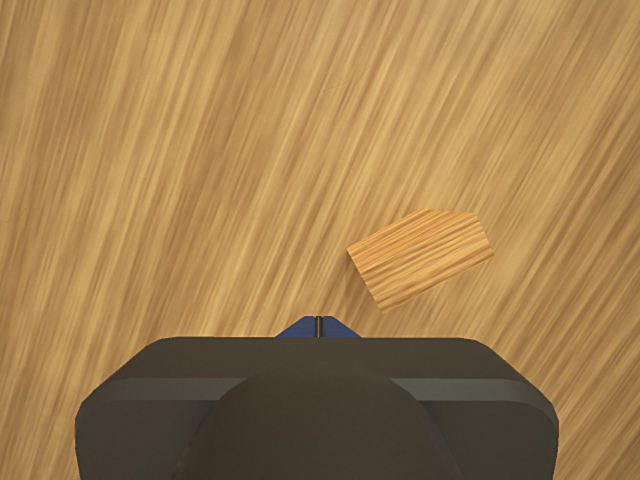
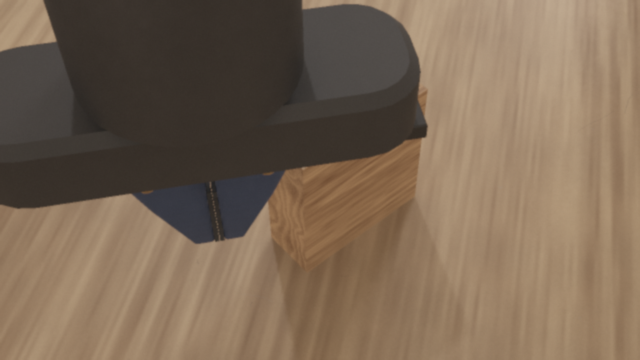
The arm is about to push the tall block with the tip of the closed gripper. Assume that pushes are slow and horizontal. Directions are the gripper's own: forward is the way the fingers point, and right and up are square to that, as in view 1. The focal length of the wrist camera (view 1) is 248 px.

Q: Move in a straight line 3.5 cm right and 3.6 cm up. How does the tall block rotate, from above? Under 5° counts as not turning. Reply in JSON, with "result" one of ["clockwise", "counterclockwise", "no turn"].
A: {"result": "clockwise"}

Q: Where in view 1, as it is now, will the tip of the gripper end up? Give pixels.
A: (384, 257)

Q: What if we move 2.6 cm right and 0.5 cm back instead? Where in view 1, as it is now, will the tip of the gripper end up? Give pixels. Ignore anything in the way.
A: (367, 323)

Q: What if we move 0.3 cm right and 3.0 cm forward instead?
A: (323, 298)

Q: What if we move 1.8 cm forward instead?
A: (318, 305)

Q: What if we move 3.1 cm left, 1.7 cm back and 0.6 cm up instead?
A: (253, 324)

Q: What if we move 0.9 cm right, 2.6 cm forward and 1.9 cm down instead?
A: (332, 328)
